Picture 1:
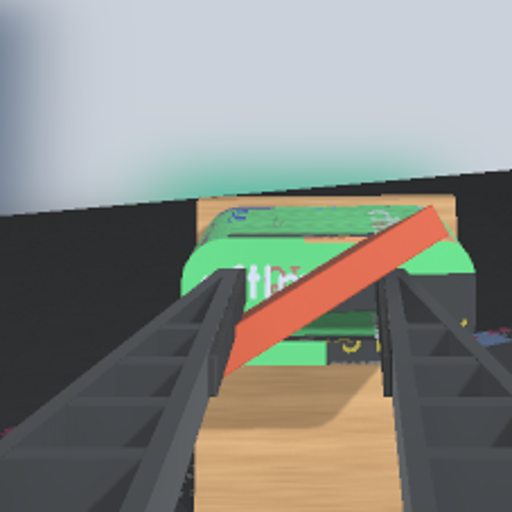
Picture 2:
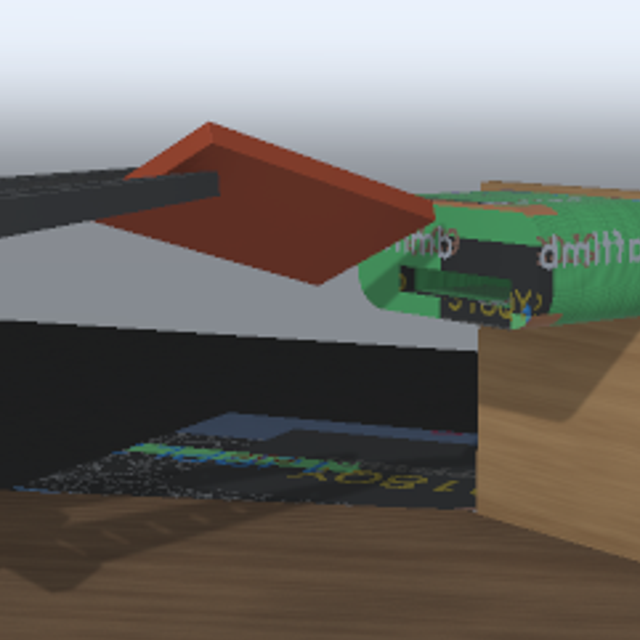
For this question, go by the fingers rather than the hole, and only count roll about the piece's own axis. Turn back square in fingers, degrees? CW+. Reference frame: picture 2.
+31°
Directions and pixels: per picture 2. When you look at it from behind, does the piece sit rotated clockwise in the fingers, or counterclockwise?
counterclockwise
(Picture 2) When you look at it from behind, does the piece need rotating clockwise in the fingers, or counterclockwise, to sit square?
clockwise
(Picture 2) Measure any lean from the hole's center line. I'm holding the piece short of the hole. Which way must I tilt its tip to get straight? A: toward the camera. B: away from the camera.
A
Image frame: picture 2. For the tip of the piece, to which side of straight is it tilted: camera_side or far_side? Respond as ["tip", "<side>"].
["tip", "far_side"]
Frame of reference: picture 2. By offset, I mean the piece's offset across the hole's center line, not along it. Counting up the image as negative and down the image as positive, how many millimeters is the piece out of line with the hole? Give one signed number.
-12.7 mm
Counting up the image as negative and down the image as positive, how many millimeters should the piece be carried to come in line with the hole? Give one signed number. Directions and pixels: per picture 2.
+12.7 mm
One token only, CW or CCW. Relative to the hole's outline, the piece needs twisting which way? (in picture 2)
CW
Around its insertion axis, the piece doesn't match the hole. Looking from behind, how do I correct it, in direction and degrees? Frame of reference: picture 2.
Clockwise by 29°
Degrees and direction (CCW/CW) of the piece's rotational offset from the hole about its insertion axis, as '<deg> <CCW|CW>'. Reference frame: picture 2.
29 CCW
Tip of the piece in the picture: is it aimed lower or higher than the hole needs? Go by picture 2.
lower
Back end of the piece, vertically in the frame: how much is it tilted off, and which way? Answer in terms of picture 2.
15°, up
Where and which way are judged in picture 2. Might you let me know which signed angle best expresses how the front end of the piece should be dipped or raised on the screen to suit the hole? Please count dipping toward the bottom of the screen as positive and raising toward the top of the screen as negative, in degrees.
-15°
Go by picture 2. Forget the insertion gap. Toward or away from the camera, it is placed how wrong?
Too far away from the camera
